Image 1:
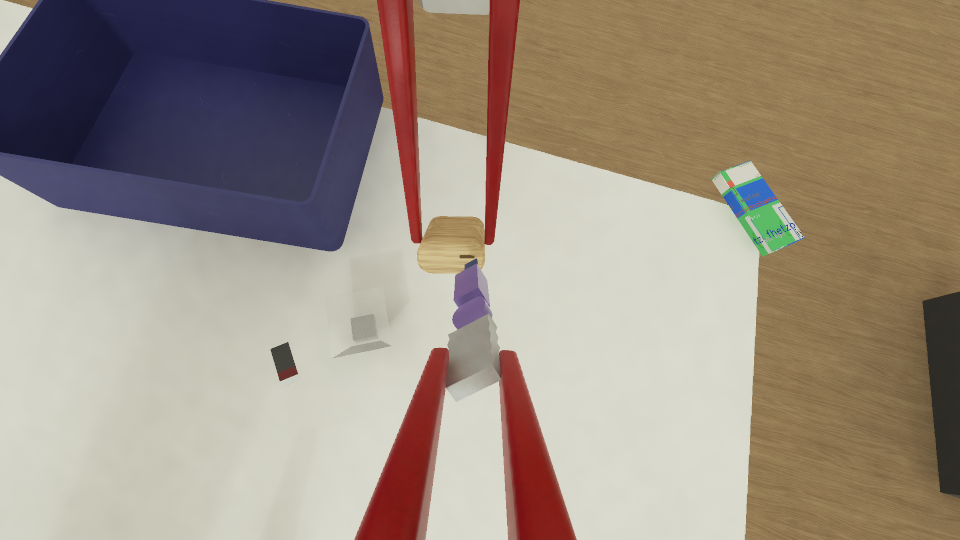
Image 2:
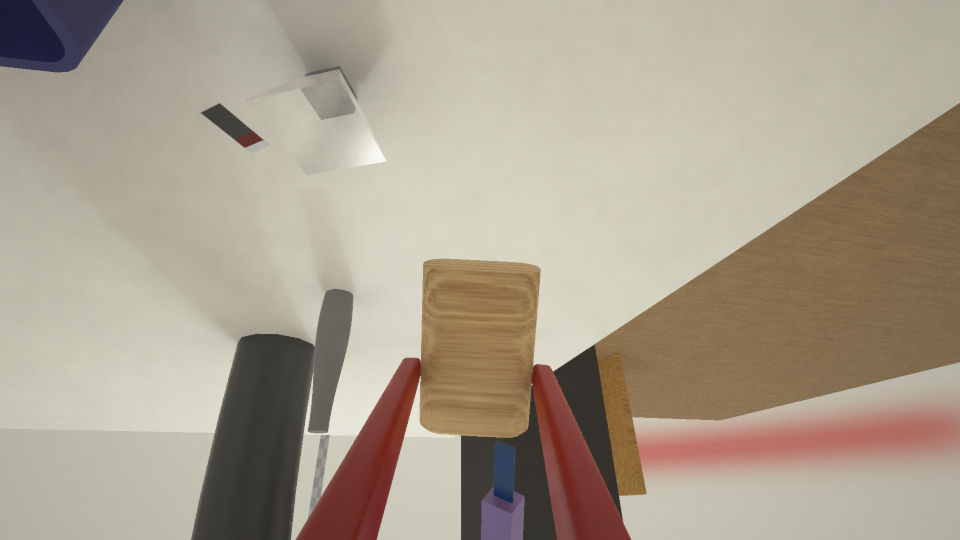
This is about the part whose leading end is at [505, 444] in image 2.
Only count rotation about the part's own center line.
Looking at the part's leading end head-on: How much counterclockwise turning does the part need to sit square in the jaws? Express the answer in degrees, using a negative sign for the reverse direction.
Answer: 32
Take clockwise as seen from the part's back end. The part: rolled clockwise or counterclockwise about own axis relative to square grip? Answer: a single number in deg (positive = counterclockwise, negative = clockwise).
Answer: 32
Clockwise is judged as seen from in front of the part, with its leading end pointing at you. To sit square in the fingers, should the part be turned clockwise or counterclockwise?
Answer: counterclockwise
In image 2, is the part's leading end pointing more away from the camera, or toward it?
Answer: toward
